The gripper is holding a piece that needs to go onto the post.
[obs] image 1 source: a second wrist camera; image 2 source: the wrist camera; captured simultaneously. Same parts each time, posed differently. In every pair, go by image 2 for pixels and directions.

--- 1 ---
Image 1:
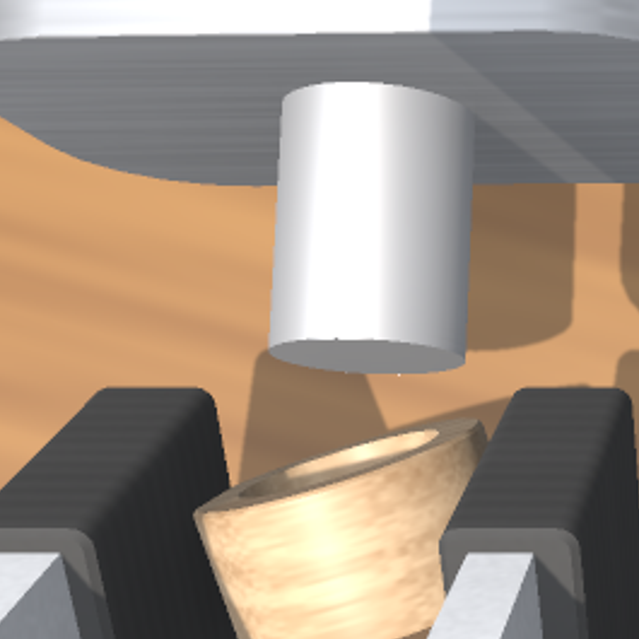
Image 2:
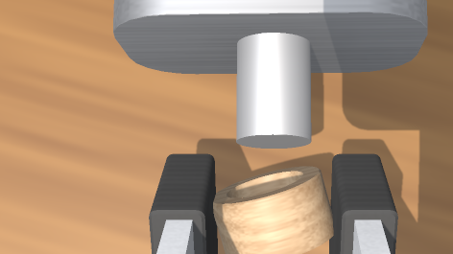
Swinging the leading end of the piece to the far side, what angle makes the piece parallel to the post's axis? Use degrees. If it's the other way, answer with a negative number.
+20
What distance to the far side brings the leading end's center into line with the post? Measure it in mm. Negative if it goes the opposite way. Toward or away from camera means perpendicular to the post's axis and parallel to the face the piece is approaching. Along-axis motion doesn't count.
+0.3
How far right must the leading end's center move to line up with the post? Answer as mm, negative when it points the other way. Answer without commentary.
+1.6
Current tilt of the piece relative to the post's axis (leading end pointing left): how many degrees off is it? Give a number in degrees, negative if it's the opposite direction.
+15
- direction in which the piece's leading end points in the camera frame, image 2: [-0.26, -0.94, -0.19]

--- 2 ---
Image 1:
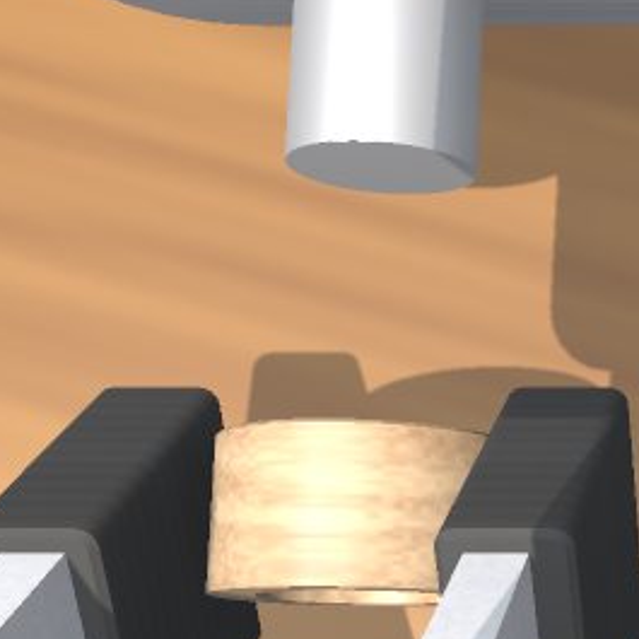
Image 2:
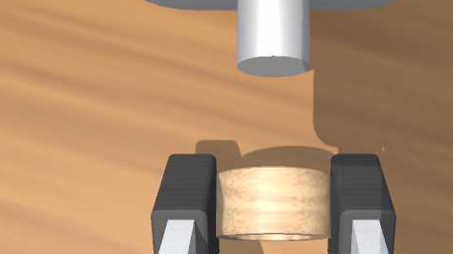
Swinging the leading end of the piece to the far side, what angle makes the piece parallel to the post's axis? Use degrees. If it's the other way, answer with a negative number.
0
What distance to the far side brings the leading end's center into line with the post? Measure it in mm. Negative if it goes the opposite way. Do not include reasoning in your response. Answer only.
0.0
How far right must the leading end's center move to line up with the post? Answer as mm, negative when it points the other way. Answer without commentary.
0.0
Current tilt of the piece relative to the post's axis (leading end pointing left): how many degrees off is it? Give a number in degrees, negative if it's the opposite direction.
0
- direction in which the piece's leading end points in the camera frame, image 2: [0.00, -0.99, 0.15]

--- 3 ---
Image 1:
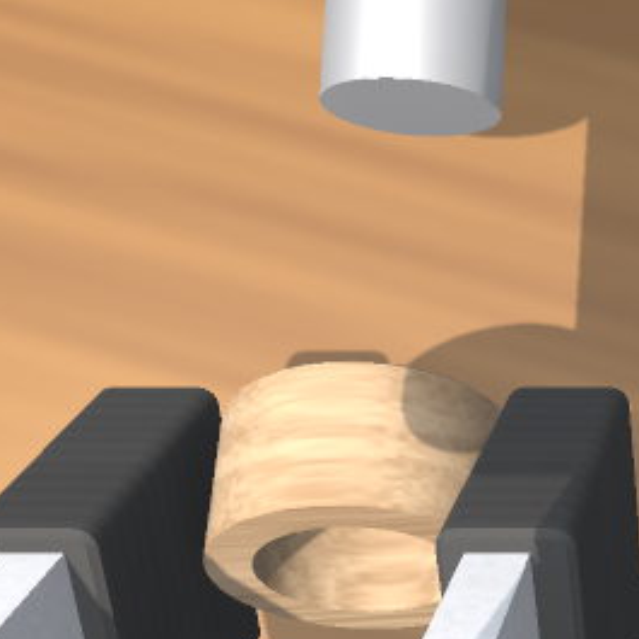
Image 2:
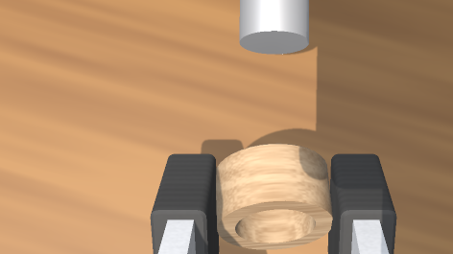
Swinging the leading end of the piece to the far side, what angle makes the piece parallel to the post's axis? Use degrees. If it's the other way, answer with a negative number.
-19
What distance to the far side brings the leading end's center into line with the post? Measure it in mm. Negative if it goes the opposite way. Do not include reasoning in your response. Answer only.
+4.0
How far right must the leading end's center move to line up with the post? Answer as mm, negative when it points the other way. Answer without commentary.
+0.6
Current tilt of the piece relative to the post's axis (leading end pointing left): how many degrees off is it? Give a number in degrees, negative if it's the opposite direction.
+4
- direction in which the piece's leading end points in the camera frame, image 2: [-0.07, -0.88, 0.48]

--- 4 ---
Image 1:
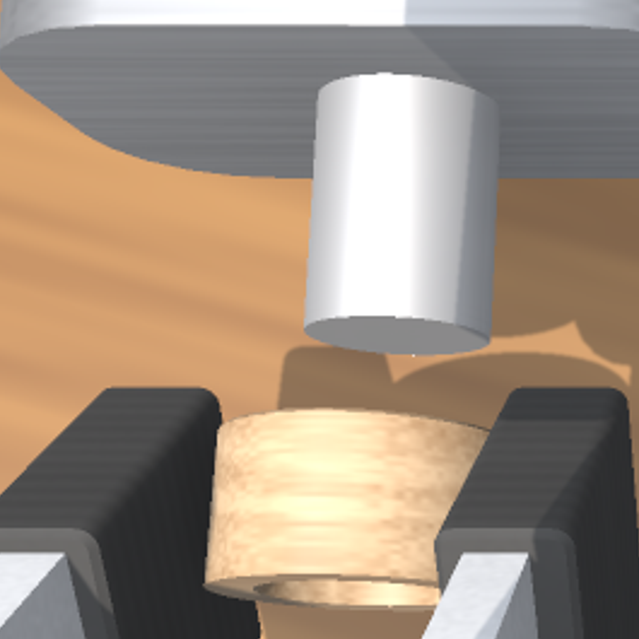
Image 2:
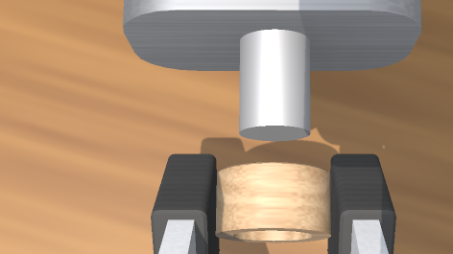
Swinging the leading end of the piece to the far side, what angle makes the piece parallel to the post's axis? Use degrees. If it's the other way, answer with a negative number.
-2
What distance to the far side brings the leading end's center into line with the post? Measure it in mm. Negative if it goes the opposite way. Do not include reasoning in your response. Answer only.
+4.9
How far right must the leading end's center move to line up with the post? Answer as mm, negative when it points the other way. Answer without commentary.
+0.2
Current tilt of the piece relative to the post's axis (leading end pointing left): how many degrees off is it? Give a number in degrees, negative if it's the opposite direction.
0
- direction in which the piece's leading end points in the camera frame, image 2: [0.01, -0.98, 0.21]

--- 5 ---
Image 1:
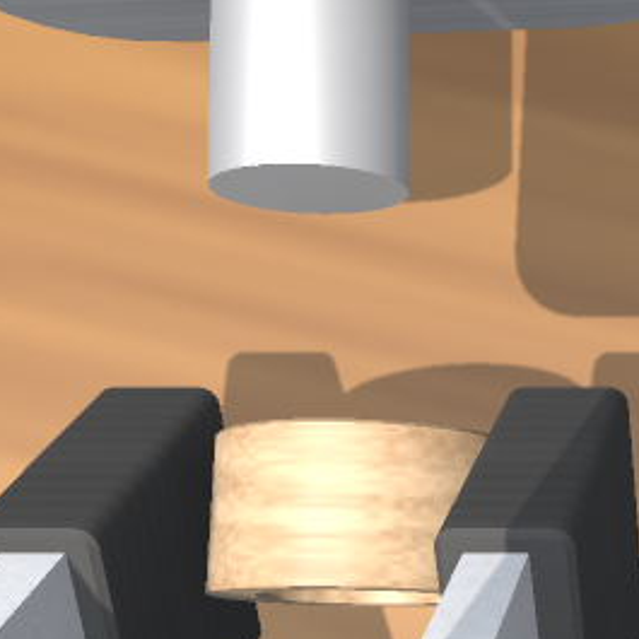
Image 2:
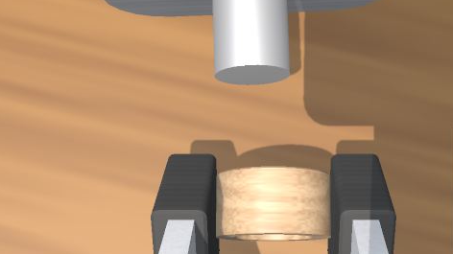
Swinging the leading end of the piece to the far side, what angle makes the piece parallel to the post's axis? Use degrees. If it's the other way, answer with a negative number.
-1
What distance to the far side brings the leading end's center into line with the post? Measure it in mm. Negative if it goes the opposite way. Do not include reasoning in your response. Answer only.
-3.9
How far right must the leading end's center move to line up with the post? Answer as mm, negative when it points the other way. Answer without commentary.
-3.2
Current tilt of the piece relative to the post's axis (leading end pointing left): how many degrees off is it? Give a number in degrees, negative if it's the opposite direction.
-2
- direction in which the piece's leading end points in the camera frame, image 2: [0.00, -0.99, 0.15]

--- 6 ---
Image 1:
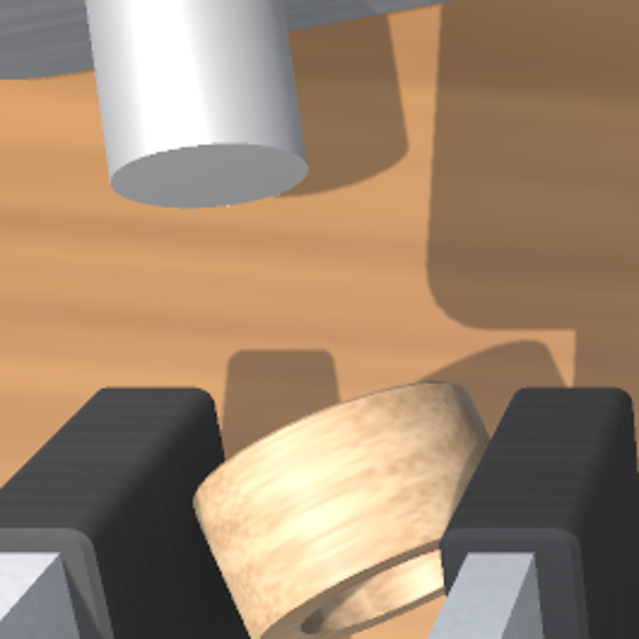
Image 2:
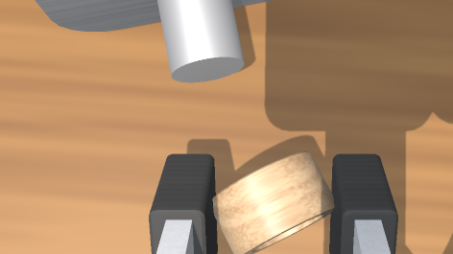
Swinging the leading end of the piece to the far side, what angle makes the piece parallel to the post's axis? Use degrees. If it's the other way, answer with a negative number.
0
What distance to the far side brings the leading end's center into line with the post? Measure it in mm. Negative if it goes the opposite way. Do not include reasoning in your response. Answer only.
-1.4
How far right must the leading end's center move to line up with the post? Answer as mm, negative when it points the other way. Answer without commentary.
-5.6
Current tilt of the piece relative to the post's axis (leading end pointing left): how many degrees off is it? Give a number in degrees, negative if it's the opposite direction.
+16
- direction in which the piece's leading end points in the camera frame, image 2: [-0.45, -0.88, 0.14]
